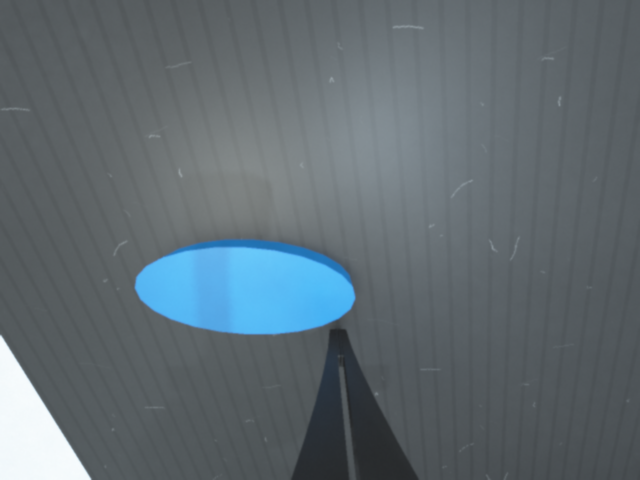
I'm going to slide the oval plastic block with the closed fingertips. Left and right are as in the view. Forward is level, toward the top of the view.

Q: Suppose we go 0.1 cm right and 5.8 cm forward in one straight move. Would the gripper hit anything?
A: Yes
